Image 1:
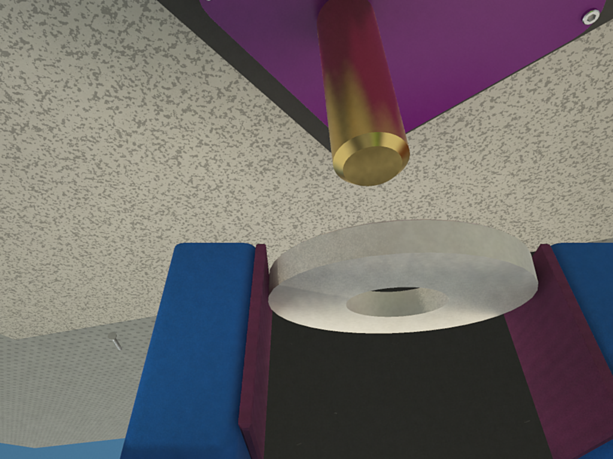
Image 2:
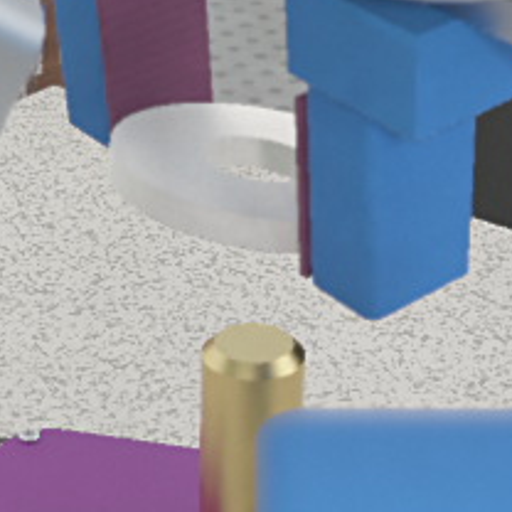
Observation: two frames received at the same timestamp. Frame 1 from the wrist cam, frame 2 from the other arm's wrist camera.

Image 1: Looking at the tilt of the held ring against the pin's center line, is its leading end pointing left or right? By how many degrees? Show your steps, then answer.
Leading end at (393, 276)
10 mm back along its center line: (399, 331)
If it were straight, that would be at (403, 329)
The difference has a component of 4.9 px left
At about 6.0 px/mm, that's 4.9 / 6.0 = 0.8 mm
Its tail end leans asin(0.8 / 10) = 5° that way, so its leading end points right
Final answer: 5° right
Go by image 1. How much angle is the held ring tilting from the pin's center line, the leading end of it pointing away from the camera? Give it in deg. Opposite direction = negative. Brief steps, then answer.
If it were straight, the held ring would be seen about 64° from end-on
It's seen about 70° from end-on
Its tail end leans 70 - 64 = 6° away from the camera, so its leading end points toward the camera
Final answer: -6
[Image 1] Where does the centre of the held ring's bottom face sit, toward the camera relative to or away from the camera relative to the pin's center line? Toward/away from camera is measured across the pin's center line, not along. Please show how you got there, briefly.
Image 1: leading end at (393, 276), pin at (372, 167)
Image 2: leading end at (253, 189), pin at (253, 342)
Let g be the gap along the axis, d the offset away from image 1's camera, and s the offset to the right in image 1
s ≈ 0.2 mm
In image 1 it looks 20.0 mm out along the axis: 0.76 g + 0.65 d = 20.0
In image 2 it looks -0.7 mm across the axis (right is positive): 0.59 d - 0.81 s = -0.7
Solving: g = 27.1 mm, d = -0.9 mm
Final answer: Toward
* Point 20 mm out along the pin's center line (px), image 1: (386, 245)
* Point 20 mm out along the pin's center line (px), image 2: (257, 230)
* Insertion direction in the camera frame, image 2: [-0.03, 0.86, 0.51]
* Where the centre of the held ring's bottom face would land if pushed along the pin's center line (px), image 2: (249, 344)
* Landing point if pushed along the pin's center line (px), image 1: (372, 164)
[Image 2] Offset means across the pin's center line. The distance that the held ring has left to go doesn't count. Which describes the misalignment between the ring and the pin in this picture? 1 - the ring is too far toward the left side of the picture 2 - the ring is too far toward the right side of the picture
1
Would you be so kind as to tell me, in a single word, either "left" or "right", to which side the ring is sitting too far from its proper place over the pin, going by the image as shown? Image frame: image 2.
left
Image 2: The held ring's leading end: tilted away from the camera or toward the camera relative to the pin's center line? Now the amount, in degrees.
2° toward
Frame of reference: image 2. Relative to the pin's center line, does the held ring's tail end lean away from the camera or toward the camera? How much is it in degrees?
2° away
